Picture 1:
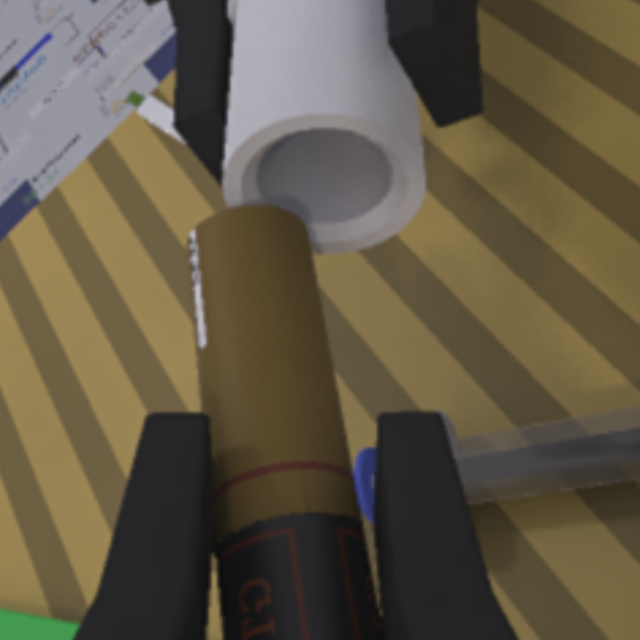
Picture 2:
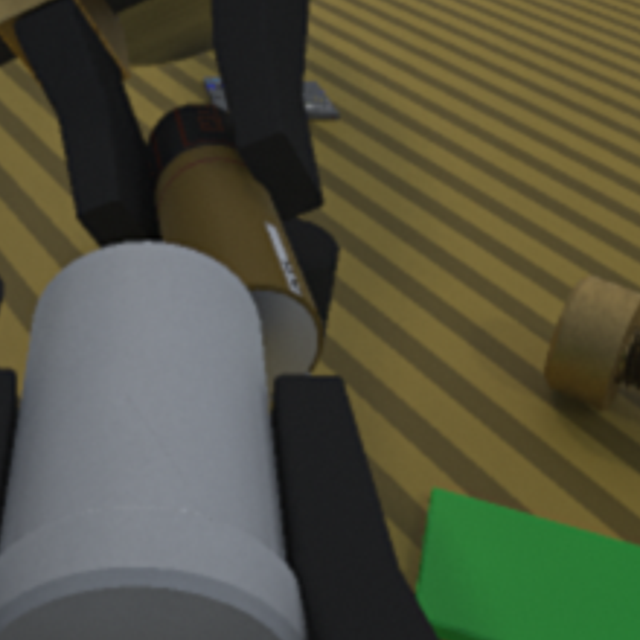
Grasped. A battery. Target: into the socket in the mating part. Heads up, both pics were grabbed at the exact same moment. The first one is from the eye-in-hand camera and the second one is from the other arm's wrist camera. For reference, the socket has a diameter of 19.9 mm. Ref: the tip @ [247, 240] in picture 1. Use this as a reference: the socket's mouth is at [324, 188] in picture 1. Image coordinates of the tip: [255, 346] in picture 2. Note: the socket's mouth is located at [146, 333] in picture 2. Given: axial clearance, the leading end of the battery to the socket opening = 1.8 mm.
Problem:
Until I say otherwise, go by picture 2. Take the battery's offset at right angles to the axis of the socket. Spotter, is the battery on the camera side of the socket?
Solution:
No
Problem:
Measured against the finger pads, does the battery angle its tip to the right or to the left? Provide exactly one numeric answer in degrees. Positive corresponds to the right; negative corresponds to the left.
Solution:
8
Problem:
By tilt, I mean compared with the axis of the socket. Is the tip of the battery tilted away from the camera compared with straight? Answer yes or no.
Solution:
no
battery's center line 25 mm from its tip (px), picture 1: [268, 392]
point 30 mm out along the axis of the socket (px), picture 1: [326, 364]
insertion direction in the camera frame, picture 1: [0.01, -0.69, 0.73]
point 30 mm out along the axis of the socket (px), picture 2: [149, 199]
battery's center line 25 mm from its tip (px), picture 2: [227, 253]
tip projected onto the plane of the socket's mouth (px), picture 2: [256, 355]
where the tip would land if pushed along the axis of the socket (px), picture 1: [248, 231]
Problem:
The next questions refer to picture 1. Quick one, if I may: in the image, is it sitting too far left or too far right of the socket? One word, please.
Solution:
left
